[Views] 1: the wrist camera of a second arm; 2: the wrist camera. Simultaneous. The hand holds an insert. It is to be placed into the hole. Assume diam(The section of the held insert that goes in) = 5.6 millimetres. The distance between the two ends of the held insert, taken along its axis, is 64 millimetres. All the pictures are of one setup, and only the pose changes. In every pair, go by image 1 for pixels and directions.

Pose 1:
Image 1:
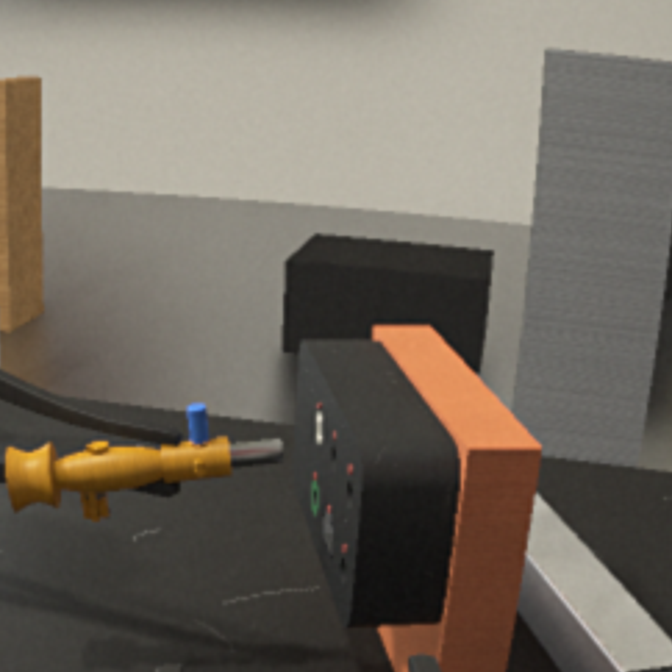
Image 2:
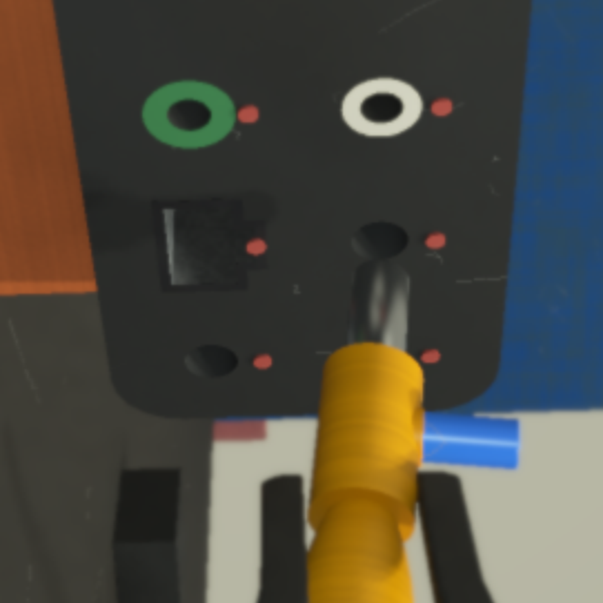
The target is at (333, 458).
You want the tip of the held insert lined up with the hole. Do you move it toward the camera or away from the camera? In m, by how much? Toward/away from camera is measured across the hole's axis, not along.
Toward, 0.0067 m
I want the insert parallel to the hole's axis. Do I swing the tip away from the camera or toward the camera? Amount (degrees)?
Away, 5°
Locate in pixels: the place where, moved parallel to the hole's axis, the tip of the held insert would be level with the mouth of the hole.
(328, 450)
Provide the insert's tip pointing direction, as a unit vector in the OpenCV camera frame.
[0.99, -0.11, -0.01]

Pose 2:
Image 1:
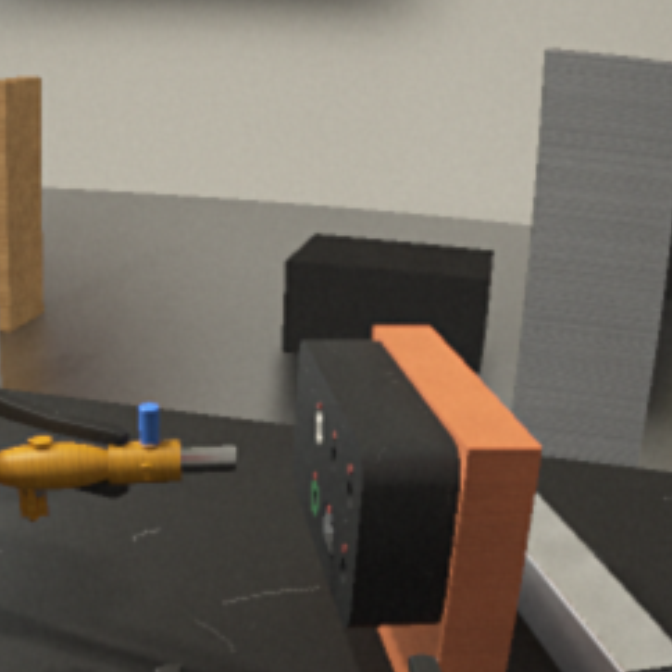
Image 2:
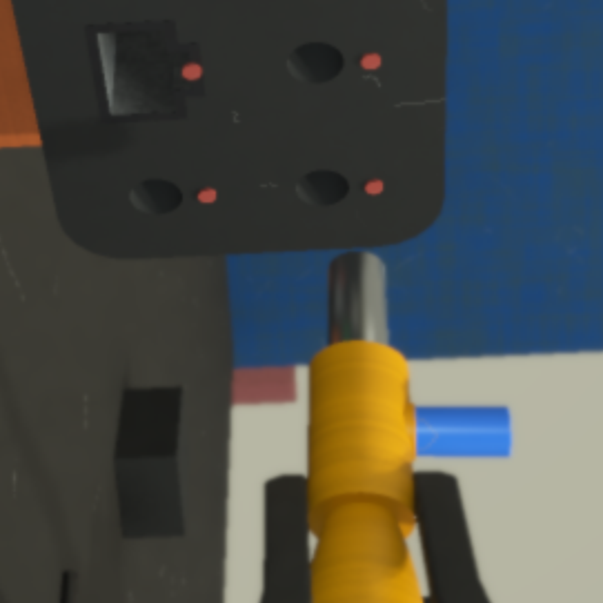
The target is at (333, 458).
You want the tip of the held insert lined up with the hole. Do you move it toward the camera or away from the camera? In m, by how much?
Away, 0.0064 m
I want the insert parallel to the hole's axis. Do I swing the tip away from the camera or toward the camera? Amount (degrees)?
Away, 1°
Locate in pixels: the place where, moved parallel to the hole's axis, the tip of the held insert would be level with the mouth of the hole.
(338, 457)
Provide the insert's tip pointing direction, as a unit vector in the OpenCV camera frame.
[1.00, -0.04, 0.05]
